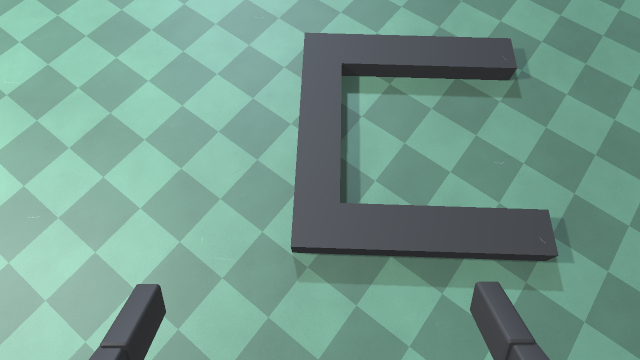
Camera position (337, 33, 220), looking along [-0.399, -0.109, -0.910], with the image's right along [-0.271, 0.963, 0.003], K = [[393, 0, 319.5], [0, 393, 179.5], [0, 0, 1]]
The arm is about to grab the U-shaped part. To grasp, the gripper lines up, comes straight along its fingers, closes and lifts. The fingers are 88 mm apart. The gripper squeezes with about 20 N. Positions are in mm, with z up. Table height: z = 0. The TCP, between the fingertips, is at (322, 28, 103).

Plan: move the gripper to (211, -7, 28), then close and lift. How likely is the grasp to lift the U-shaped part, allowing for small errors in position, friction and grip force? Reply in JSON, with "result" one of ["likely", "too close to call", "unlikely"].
{"result": "unlikely"}
